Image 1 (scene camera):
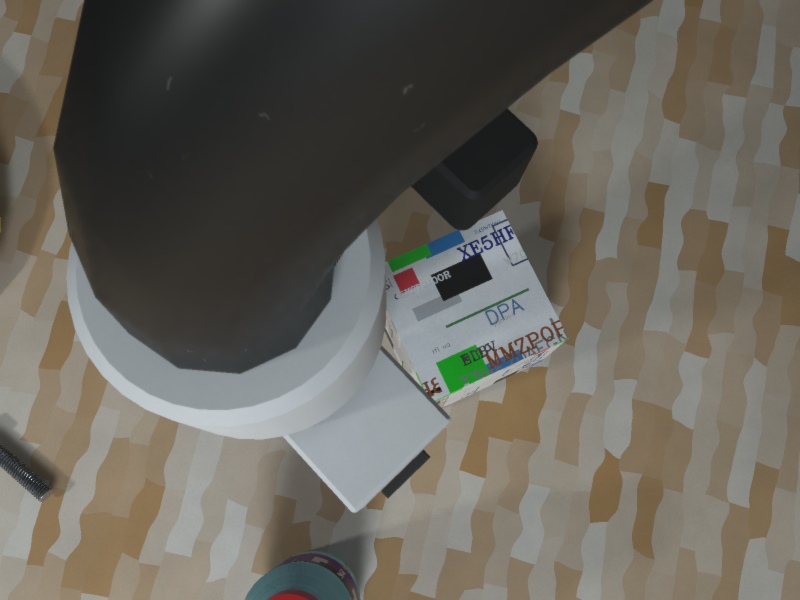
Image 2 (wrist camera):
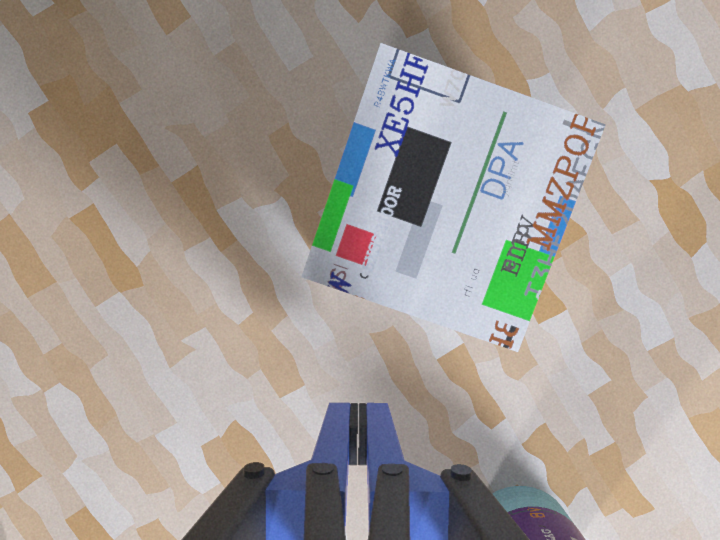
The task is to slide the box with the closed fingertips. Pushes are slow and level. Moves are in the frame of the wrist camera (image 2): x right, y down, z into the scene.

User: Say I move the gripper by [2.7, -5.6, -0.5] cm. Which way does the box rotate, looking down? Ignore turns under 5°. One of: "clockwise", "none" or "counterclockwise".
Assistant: counterclockwise
